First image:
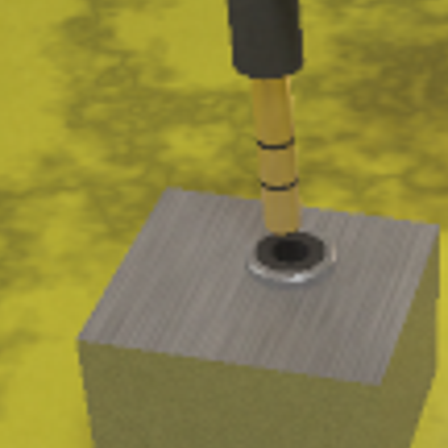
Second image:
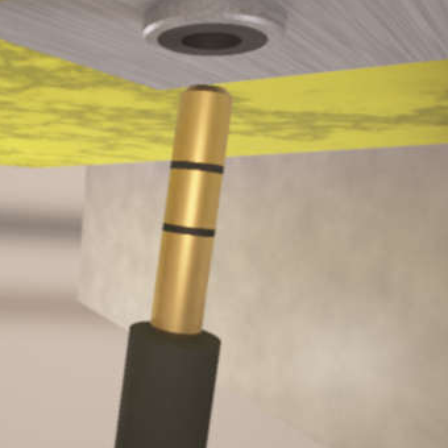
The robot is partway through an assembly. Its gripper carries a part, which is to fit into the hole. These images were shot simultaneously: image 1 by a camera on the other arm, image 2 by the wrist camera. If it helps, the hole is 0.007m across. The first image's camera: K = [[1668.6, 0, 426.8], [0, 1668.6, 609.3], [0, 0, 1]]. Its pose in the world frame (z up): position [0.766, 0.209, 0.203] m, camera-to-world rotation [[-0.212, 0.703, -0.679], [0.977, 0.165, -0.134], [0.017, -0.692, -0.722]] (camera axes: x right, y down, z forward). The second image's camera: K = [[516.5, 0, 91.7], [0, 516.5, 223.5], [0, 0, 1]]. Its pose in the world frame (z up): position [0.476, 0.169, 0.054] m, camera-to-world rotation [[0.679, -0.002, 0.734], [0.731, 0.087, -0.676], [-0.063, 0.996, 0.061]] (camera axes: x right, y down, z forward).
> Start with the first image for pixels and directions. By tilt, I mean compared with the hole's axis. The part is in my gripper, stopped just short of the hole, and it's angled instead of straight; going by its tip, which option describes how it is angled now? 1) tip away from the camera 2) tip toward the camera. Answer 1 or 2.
2
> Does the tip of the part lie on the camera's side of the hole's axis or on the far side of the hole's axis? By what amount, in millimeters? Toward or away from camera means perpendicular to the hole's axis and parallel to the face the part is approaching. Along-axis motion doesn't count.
1 mm to the camera's side
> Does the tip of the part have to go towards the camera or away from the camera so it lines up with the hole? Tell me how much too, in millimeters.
1 mm away
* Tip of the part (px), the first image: [283, 228]
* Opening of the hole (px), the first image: [290, 251]
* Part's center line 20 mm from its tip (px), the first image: [274, 121]
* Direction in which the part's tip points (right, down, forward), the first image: [0.02, 0.72, 0.69]
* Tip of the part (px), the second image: [207, 88]
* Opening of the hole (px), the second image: [211, 41]
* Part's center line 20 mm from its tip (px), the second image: [185, 253]
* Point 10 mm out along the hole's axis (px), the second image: [204, 127]
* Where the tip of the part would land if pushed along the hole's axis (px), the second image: [210, 44]
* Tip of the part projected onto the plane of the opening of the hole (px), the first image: [285, 254]
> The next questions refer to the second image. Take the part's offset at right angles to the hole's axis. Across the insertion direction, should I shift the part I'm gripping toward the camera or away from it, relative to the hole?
I should shift it toward the camera.
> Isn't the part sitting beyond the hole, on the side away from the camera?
Yes
